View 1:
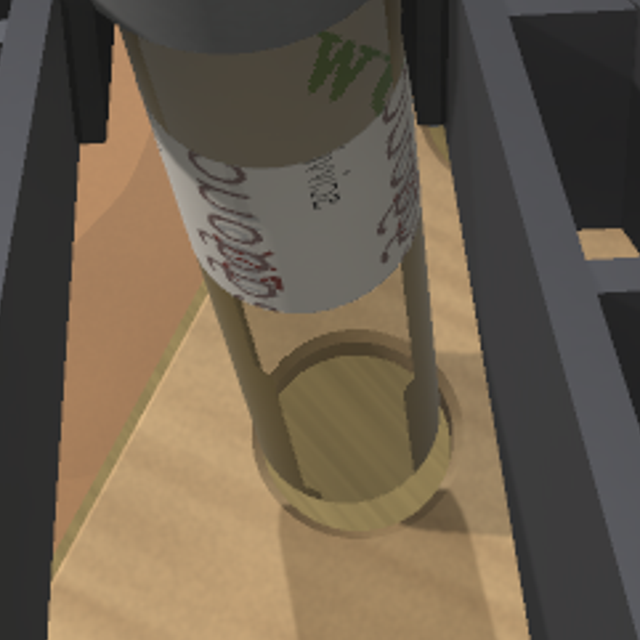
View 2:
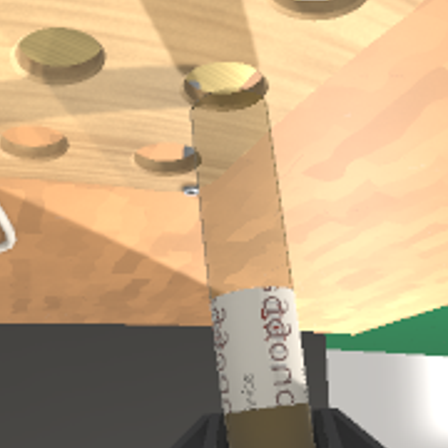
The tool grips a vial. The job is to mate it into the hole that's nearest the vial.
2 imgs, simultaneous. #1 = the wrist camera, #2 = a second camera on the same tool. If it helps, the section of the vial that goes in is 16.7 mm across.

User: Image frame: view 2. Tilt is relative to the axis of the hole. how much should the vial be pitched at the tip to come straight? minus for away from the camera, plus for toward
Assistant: -3°

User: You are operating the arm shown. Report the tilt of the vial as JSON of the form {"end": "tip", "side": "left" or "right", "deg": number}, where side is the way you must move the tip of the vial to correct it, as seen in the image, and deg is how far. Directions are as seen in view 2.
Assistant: {"end": "tip", "side": "right", "deg": 5}

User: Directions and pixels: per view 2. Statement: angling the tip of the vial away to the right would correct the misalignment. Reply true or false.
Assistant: true

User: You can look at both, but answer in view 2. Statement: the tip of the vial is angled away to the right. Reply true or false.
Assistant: false

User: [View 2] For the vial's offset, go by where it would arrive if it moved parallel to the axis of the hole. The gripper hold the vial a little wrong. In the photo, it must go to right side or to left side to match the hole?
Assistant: Left side

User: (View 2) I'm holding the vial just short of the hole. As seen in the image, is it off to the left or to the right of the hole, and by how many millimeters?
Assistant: To the right, 1 mm

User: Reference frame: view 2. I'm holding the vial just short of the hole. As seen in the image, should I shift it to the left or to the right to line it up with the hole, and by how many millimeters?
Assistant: To the left, 1 mm
